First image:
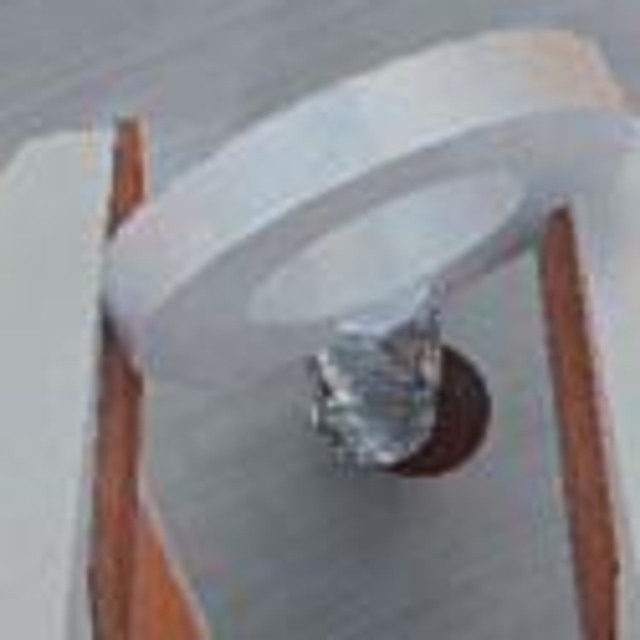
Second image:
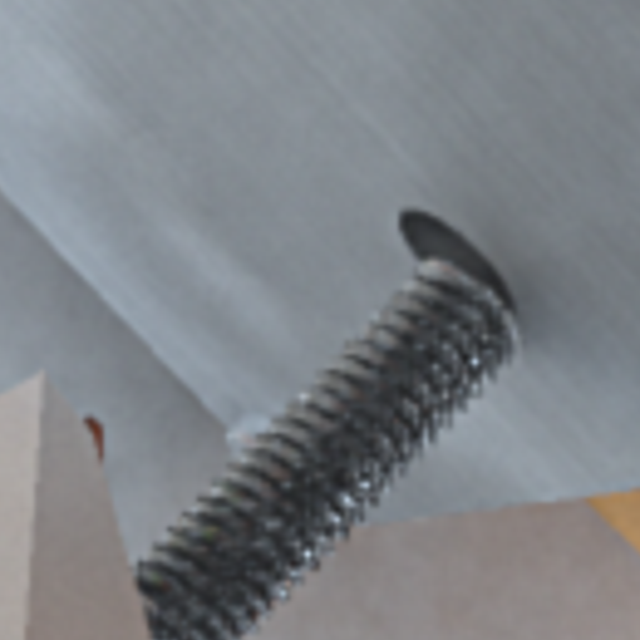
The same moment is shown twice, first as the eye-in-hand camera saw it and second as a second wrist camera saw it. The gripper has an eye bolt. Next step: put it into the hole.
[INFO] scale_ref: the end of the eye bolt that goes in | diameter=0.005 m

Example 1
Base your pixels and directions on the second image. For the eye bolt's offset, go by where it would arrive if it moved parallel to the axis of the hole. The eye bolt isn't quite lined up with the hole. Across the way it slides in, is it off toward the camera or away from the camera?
away
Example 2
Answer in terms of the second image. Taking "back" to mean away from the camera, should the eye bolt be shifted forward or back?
forward
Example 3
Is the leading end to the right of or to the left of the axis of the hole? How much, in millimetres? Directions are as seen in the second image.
Right, 1 mm
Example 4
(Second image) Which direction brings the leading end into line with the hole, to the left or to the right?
Left
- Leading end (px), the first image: [373, 405]
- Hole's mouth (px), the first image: [420, 408]
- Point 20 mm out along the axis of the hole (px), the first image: [427, 261]
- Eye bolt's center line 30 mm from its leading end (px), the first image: [366, 161]
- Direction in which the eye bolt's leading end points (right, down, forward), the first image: [0.01, 0.35, 0.94]
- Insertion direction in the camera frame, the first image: [0.00, 0.35, 0.94]
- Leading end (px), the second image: [475, 304]
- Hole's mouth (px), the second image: [456, 265]
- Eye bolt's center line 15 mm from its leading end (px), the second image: [195, 597]
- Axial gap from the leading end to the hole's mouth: 0 mm
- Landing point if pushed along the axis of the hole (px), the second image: [478, 301]
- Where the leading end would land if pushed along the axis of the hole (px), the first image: [373, 406]
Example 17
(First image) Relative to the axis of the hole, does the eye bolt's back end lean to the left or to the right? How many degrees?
Left, 0.3°
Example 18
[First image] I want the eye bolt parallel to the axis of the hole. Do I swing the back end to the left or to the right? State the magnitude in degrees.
Right, 0.3°
